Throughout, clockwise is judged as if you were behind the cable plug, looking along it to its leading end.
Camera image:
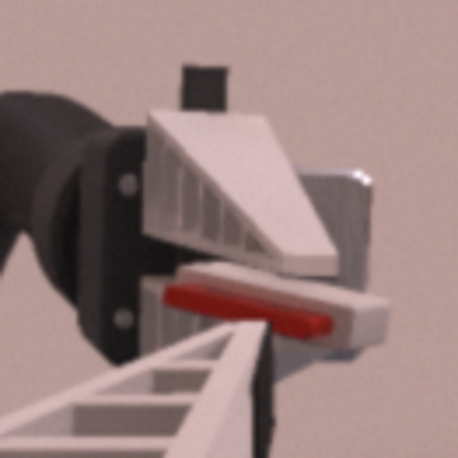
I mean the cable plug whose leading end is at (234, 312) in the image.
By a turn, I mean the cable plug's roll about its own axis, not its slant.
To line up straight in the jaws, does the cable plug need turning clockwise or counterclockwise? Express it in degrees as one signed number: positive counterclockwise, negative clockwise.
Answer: -7
